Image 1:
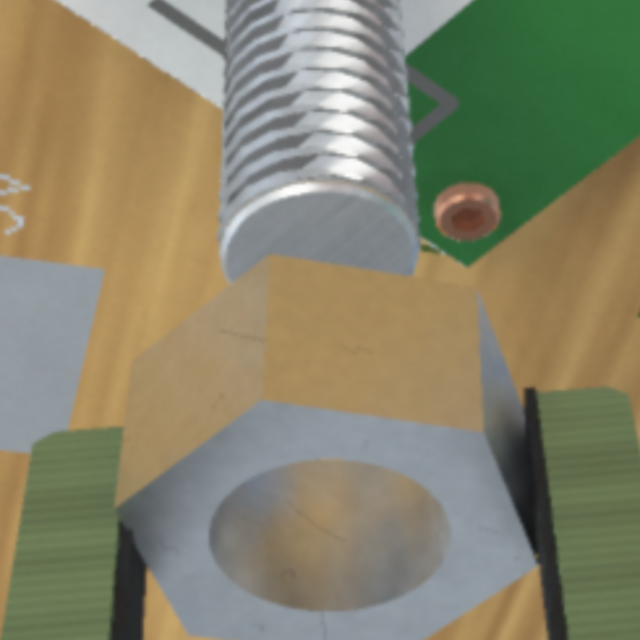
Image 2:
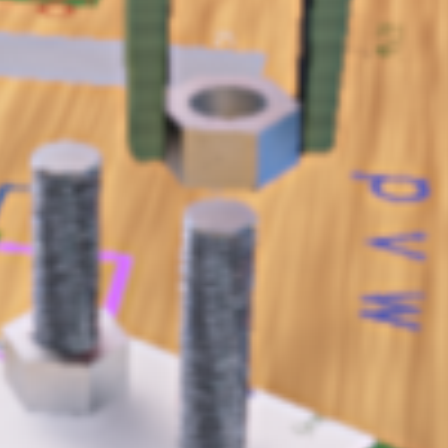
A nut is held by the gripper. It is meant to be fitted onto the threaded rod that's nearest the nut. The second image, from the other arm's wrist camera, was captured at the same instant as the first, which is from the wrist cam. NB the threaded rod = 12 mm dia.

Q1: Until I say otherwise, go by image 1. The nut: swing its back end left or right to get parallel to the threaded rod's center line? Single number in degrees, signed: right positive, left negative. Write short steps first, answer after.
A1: Leading end at (333, 386)
10 mm back along its center line: (330, 534)
If it were straight, that would be at (337, 534)
The difference has a component of 7.6 px left
At about 19.56 px/mm, that's 7.6 / 19.56 = 0.4 mm
Its back end leans asin(0.4 / 10) = 2° that way, so its leading end points right
So: 2

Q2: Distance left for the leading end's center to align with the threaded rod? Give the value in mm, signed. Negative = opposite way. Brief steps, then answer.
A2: Leading end at (333, 386), threaded rod at (319, 259)
Gap along the axis ≈ 9.3 mm
Pushed straight on, it lands at (329, 266)
Its miss has a component of 10.0 px right
Scale that way ≈ 17.24 px/mm
Offset = 10.0 / 17.24 = 0.6 mm
So: 0.6
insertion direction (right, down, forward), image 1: [-0.09, -0.60, 0.79]
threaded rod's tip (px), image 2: (221, 214)
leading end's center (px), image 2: (227, 162)
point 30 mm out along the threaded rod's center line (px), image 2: (229, 37)
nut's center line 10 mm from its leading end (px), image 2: (228, 103)
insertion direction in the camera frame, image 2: [-0.07, 0.89, 0.44]
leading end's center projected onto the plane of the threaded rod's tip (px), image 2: (225, 215)
